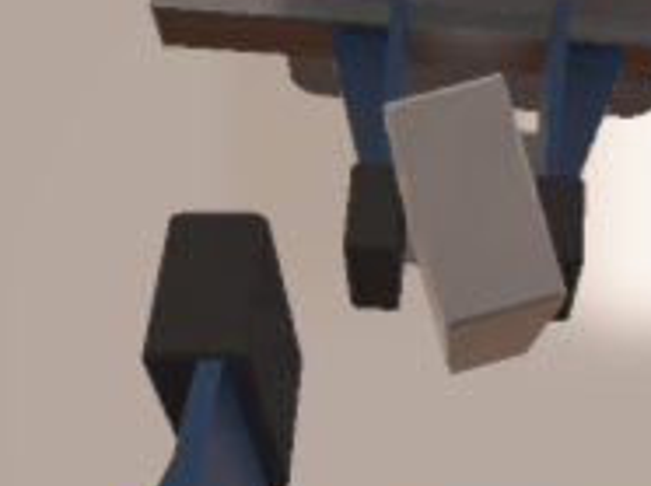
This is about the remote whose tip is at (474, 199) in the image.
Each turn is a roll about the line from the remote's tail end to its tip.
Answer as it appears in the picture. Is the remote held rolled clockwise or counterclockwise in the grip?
counterclockwise
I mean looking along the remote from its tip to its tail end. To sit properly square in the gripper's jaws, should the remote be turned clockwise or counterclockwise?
clockwise
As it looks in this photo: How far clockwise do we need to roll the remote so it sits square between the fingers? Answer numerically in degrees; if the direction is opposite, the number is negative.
20
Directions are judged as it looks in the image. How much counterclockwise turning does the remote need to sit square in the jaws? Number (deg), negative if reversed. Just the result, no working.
-20
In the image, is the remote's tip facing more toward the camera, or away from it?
toward
